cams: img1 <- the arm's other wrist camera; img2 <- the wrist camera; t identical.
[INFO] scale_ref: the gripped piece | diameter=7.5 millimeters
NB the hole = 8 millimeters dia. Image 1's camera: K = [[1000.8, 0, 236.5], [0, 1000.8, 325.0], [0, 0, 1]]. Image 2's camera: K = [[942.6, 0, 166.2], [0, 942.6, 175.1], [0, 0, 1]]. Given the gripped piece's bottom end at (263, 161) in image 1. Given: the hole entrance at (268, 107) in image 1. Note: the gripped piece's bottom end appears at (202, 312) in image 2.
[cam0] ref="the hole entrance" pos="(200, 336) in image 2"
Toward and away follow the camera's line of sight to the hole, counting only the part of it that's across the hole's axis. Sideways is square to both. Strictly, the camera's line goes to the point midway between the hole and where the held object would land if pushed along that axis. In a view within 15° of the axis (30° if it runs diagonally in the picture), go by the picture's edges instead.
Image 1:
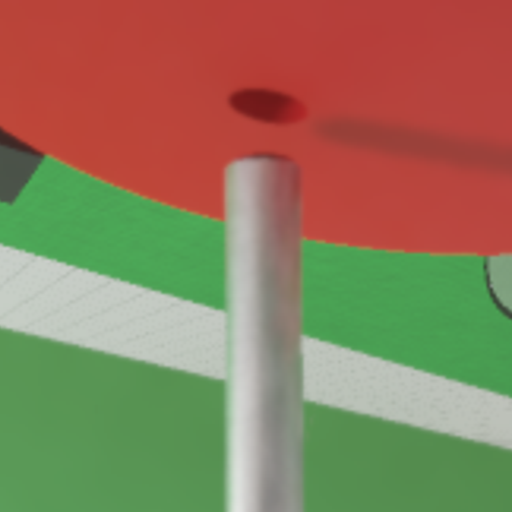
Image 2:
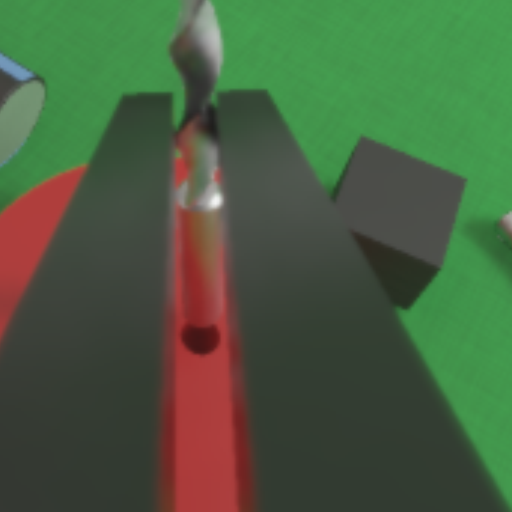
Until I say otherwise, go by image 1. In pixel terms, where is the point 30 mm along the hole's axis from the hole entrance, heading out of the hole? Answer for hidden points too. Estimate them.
(212, 407)

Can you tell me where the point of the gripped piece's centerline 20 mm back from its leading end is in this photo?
(264, 361)

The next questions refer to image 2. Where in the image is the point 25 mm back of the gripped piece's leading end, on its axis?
(199, 238)

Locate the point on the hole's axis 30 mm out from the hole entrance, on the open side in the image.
(228, 264)

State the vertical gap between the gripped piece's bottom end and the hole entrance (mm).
4.5

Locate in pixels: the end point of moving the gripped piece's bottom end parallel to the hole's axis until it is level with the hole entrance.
(198, 322)

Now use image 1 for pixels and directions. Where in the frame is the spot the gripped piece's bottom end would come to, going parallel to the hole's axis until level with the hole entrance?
(271, 119)

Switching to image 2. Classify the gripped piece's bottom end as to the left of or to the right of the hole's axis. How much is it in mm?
1.4 mm left

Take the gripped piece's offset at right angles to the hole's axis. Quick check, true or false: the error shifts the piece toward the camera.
False

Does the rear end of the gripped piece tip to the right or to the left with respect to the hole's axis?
Left
